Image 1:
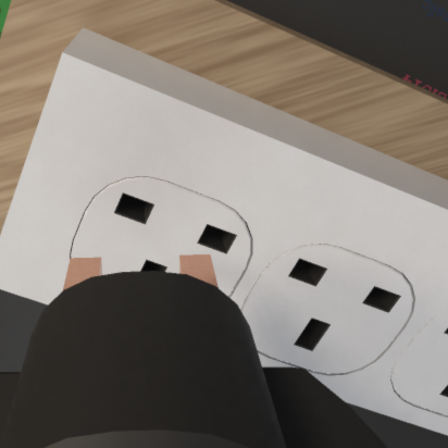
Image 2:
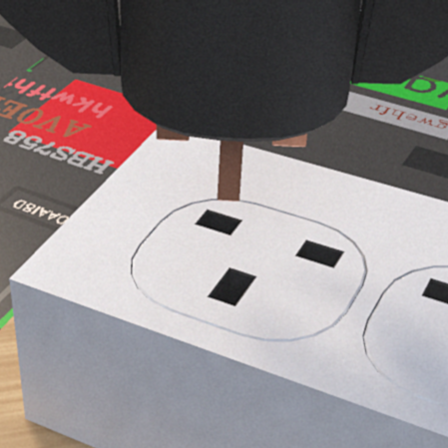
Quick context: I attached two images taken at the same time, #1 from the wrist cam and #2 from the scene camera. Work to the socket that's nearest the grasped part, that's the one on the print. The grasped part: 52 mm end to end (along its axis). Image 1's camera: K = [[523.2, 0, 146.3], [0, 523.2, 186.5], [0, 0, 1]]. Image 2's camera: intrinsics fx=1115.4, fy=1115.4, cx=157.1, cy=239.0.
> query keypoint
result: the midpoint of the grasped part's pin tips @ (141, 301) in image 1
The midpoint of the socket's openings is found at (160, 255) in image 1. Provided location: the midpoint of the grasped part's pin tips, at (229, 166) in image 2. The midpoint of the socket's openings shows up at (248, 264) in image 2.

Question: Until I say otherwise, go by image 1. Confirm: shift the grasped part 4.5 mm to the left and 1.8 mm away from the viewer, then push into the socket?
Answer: Not yet. That move goes the wrong way. Roll the grasped part 24° clockwise, as seen from its tail end. Move the grasped part 4.5 mm to the right and 1.8 mm away from the viewer. Then push it straight in.
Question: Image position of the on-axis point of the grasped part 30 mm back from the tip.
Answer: (142, 415)
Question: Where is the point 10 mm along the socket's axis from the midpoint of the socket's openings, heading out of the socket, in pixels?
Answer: (161, 277)
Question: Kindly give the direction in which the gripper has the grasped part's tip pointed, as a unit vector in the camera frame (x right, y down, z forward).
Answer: [-0.01, -0.40, 0.92]
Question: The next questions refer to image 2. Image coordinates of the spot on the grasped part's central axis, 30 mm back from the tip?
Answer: (238, 17)
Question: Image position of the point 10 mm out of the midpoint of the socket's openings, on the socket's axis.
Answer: (251, 223)
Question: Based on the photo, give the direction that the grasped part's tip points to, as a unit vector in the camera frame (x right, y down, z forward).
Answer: [-0.01, 0.79, 0.61]
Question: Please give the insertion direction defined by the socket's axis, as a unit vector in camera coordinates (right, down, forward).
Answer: [0.00, 0.79, 0.62]
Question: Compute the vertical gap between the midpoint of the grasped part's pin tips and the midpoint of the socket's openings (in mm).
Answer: 21.4 mm
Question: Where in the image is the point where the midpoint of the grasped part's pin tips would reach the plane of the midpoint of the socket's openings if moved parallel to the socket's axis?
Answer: (225, 257)
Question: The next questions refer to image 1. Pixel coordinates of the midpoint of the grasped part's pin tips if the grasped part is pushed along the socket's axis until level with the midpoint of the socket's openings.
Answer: (142, 249)
